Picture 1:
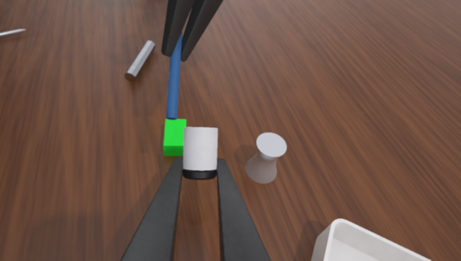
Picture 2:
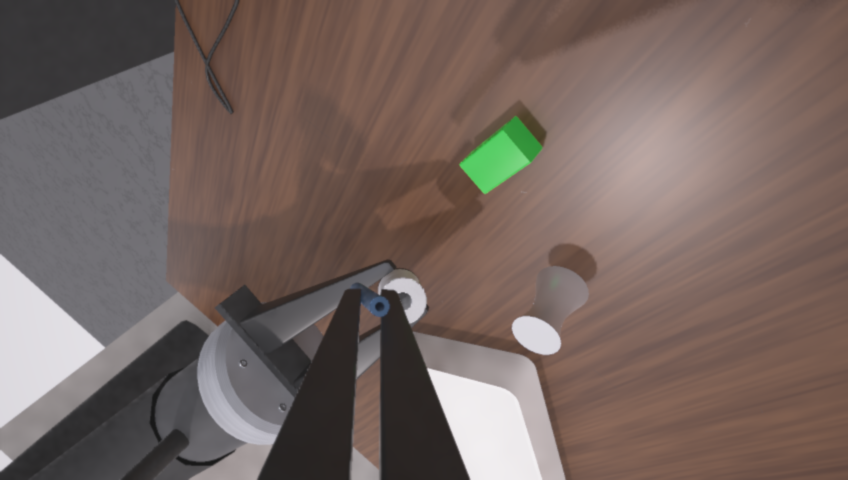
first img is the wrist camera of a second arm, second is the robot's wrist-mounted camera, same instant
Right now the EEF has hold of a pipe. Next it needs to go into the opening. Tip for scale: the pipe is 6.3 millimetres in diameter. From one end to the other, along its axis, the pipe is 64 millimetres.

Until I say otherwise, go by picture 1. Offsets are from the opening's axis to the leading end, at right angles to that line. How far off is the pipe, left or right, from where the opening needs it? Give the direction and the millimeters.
18.2 mm left

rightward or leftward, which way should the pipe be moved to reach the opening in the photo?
rightward

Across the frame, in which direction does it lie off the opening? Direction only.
left

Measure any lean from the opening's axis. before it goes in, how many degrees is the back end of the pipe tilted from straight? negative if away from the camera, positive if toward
-10°

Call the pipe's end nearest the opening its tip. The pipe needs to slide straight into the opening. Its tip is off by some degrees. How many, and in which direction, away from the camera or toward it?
10 degrees, toward the camera.

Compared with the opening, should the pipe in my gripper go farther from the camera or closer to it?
It should go farther from the camera.

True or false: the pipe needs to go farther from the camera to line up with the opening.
True

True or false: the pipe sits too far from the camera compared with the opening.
False
